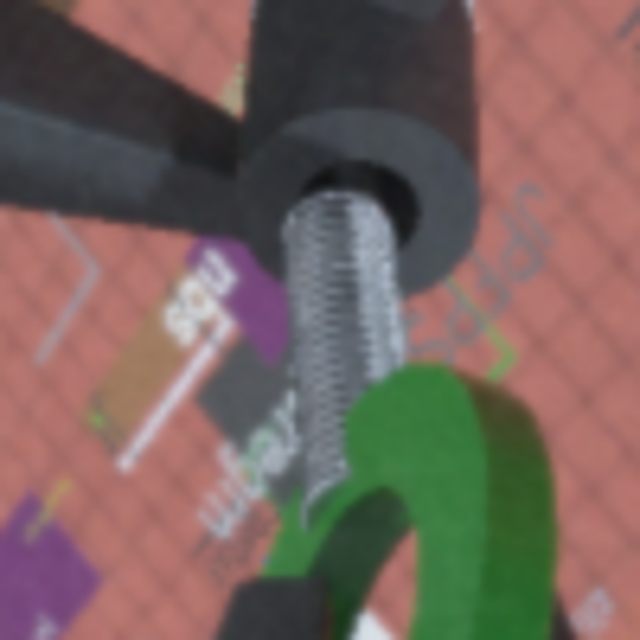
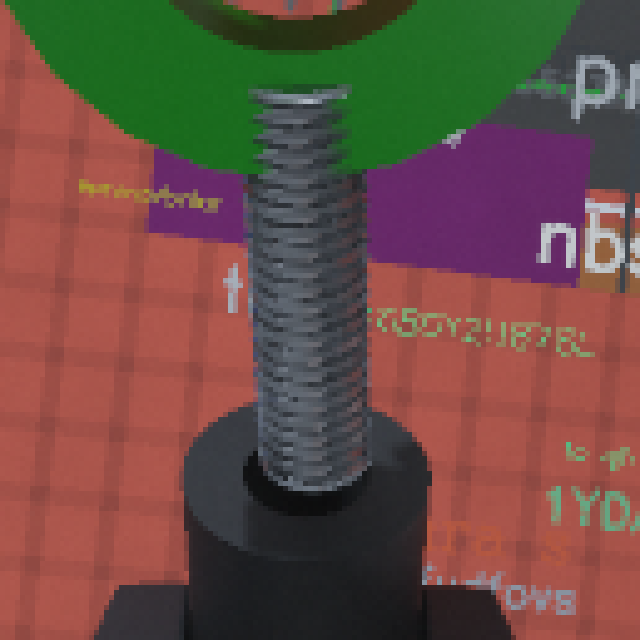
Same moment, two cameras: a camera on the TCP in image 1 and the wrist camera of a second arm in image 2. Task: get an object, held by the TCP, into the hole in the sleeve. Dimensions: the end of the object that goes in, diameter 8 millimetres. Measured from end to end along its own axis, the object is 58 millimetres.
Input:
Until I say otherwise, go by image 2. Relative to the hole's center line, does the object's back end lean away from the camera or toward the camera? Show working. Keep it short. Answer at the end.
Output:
If it were straight, the object would be seen about 49° from end-on
It's seen about 53° from end-on
Its back end leans 53 - 49 = 4° away from the camera, so its leading end points toward the camera
Answer: away
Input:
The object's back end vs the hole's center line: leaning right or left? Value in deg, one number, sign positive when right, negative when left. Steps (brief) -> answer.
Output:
Leading end at (315, 461)
30 mm back along its center line: (299, 50)
If it were straight, that would be at (320, 65)
The difference has a component of 21.3 px left
At about 17.23 px/mm, that's 21.3 / 17.23 = 1.2 mm
Its back end leans asin(1.2 / 30) = 2° that way, so its leading end points right
Answer: -2
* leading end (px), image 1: (336, 232)
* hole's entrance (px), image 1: (358, 212)
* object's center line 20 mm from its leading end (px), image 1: (354, 420)
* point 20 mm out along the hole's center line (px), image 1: (354, 398)
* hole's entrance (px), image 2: (306, 473)
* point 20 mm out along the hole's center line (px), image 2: (308, 236)
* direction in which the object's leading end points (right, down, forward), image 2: [0.04, 0.72, 0.70]
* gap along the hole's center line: 2.4 mm
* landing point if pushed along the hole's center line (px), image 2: (315, 486)
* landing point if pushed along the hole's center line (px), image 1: (337, 211)
